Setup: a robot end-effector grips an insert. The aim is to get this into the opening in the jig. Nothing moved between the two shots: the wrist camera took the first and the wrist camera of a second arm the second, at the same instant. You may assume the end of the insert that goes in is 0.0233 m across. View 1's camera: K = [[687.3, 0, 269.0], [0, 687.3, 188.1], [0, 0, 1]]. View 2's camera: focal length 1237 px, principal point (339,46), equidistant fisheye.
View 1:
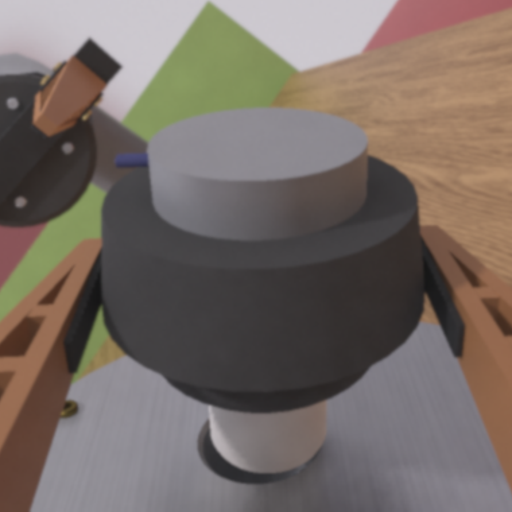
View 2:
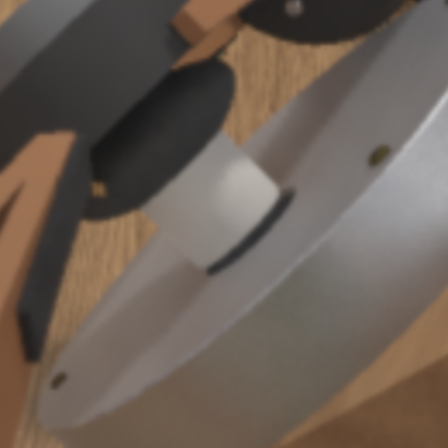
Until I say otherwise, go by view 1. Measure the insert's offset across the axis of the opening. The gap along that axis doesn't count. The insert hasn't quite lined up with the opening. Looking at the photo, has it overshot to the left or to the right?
It has overshot to the right.
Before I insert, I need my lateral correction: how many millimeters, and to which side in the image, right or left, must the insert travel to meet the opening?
2 mm, left
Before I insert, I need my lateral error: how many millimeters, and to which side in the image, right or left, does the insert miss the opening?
2 mm, right
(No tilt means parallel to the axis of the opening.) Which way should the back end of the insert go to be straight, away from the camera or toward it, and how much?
Away from the camera, 3 degrees.
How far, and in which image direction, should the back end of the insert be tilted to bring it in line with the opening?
2° to the left
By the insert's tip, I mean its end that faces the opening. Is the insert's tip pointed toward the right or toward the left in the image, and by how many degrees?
Toward the left, 2°
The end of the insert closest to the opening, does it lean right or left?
It leans left.
